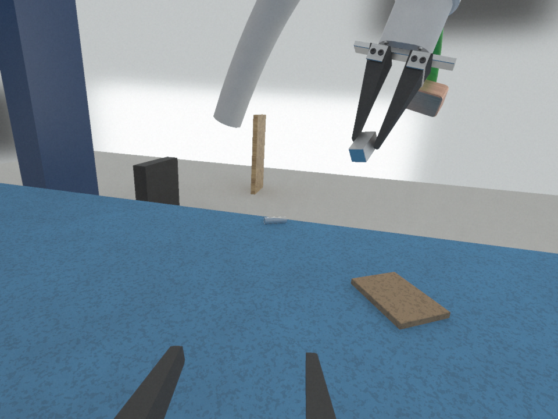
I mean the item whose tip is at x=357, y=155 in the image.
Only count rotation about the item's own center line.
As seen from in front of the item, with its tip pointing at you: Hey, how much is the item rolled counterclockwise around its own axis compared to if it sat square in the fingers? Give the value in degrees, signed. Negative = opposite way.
22
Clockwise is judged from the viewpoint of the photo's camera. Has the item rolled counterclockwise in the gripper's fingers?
yes
